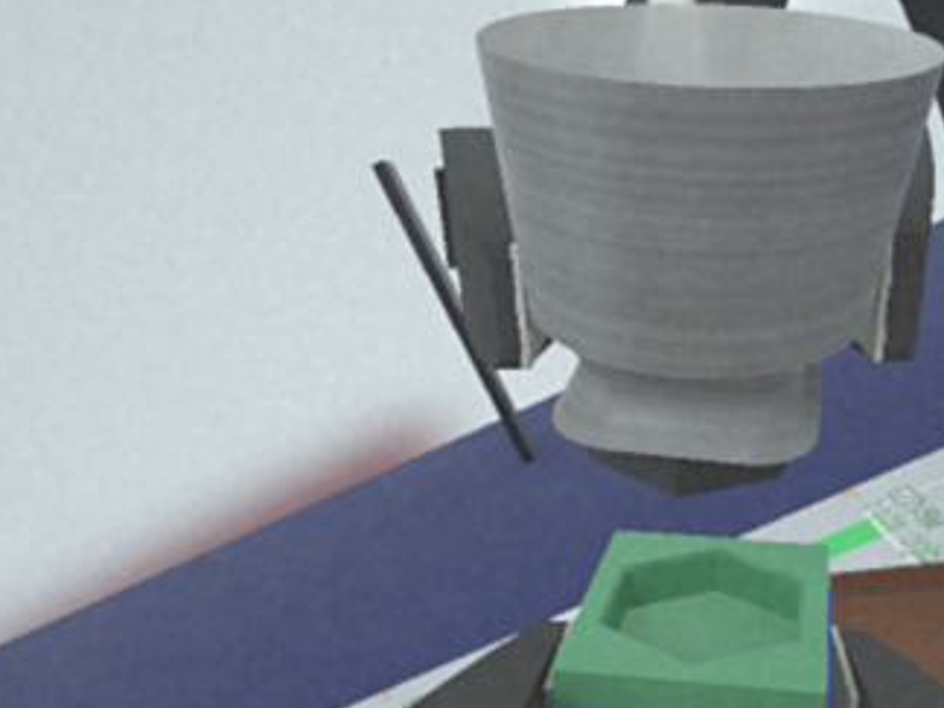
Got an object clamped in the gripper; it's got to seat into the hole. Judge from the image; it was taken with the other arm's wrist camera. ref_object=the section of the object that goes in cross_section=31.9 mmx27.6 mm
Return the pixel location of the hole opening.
(705, 600)
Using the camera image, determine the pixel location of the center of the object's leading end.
(691, 440)
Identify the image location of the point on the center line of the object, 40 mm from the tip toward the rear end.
(706, 133)
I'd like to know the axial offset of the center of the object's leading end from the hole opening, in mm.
26.3 mm
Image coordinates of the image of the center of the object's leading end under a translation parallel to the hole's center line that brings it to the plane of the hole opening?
(691, 596)
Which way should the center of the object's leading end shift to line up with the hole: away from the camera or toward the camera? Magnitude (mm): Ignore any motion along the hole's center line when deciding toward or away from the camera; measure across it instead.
Toward, 1.2 mm
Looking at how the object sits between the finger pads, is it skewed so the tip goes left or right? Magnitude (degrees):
Left, 2.6°
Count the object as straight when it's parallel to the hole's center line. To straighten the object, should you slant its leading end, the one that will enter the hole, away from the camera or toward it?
toward
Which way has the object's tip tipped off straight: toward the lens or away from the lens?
Away from the lens, by 8.9°.
